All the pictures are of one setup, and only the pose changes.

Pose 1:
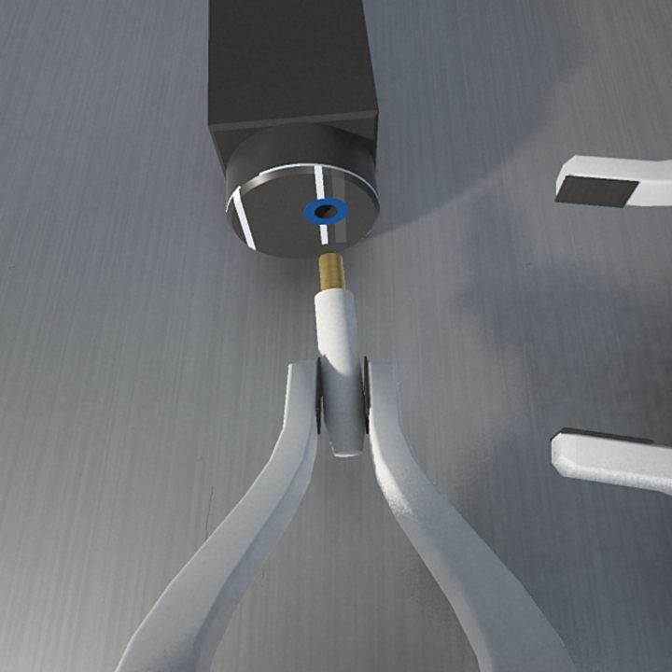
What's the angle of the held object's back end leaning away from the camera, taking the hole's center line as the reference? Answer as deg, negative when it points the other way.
0
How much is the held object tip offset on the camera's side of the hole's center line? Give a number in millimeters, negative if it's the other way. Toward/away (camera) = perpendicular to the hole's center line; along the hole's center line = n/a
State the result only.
-0.1
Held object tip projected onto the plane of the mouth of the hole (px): [326, 211]

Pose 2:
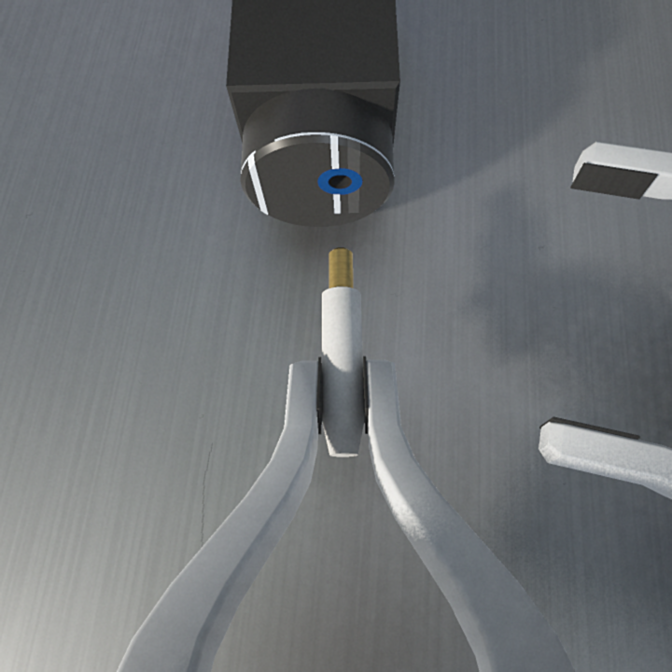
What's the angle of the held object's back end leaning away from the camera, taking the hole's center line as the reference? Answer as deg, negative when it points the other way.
0
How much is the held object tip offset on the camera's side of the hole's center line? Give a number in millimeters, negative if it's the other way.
-0.1
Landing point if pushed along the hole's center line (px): [339, 182]

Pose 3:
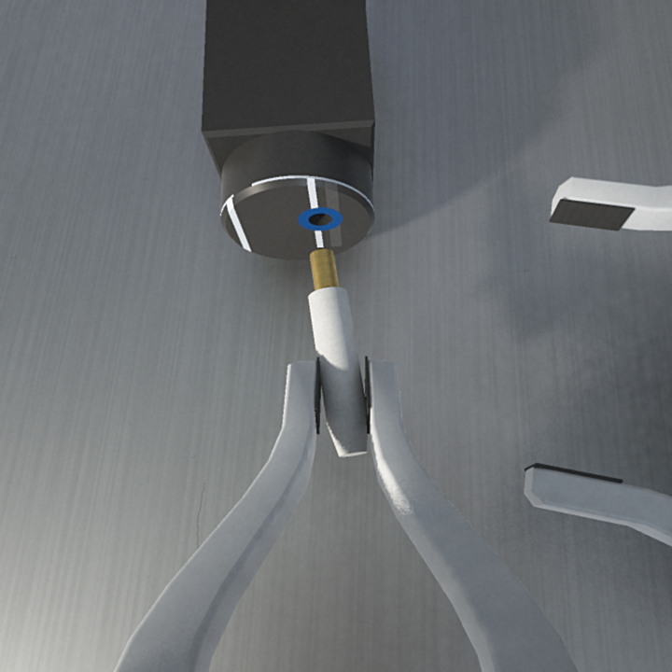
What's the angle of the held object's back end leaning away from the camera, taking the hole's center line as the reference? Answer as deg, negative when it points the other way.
1
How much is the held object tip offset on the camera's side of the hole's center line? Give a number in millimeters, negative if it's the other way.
3.5
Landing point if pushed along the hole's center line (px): [319, 211]

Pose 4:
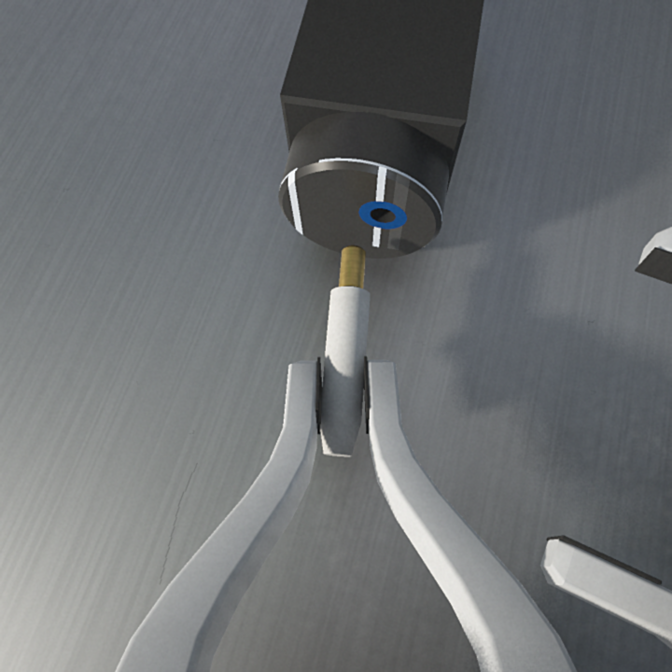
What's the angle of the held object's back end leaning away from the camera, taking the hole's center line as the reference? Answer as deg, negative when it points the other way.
3
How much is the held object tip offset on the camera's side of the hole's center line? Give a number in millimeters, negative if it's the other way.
-5.4
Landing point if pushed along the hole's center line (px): [359, 224]

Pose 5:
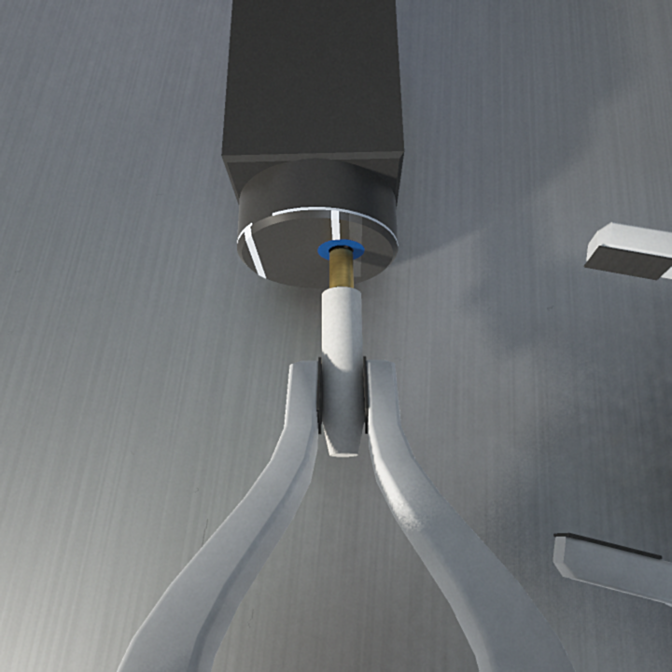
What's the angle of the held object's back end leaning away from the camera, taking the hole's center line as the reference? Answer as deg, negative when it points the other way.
0
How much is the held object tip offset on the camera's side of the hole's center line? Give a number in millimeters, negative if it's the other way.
0.0
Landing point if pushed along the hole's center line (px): [341, 250]

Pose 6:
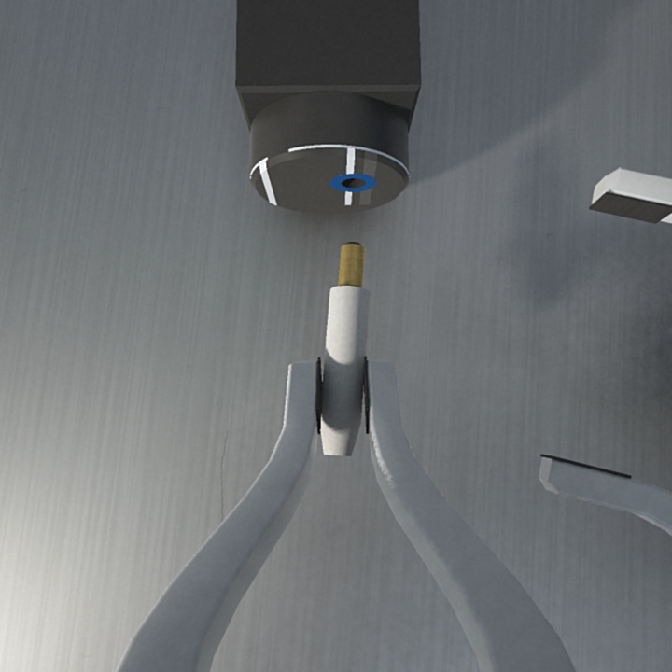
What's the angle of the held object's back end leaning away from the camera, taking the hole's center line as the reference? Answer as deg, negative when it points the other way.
-5
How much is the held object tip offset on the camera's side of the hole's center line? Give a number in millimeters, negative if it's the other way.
3.7
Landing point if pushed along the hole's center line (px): [352, 176]

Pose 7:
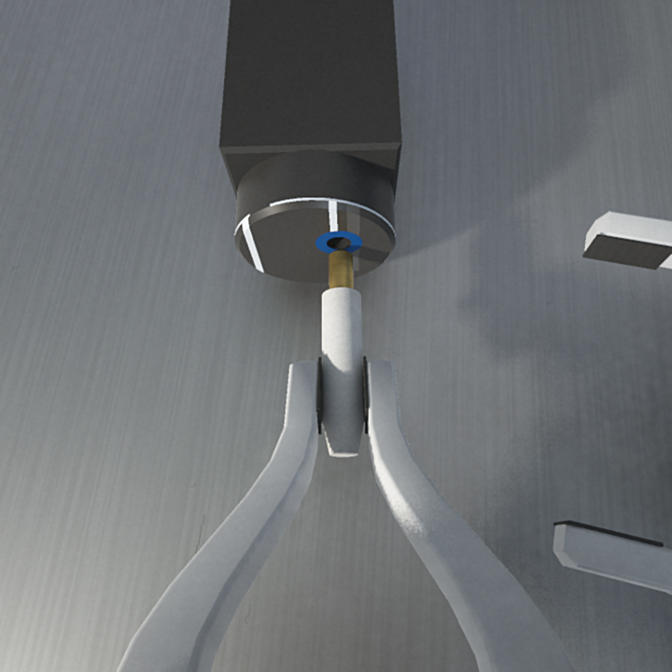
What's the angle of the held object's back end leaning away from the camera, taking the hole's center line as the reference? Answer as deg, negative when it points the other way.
-1
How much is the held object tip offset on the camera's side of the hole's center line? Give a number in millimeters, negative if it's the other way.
-1.8
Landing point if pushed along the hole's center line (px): [340, 246]

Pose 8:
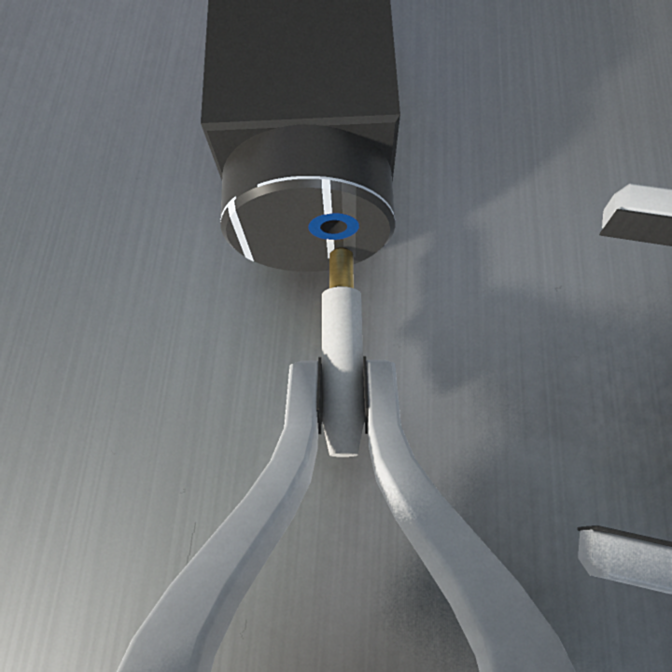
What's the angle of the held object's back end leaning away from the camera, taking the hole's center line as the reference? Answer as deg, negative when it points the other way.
0
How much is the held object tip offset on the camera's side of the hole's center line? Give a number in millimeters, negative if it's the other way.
-10.6
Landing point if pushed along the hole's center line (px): [341, 250]
